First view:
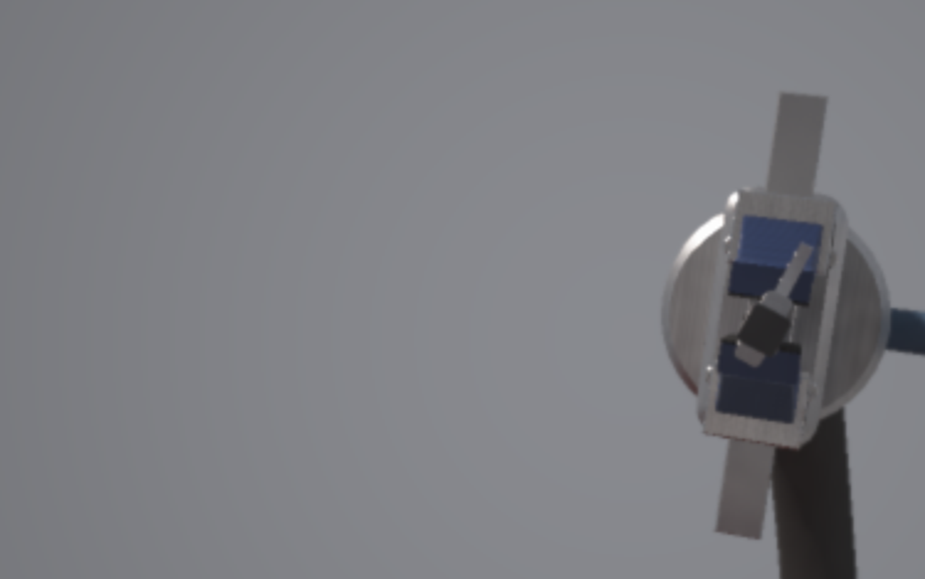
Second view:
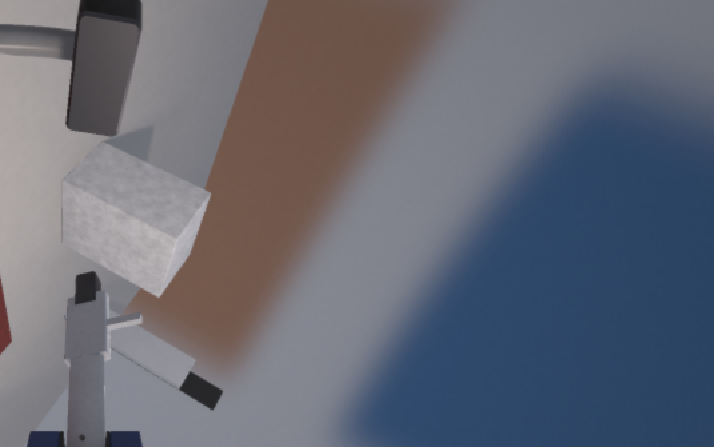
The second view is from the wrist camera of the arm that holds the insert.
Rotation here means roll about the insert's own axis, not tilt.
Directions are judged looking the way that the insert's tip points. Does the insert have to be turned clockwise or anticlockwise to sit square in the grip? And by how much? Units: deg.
20.1° clockwise
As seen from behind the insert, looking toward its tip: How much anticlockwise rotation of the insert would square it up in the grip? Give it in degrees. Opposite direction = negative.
-20.1
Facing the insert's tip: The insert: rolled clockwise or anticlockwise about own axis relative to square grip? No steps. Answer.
Clockwise
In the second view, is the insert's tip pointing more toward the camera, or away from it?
Away
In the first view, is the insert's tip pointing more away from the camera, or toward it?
Toward
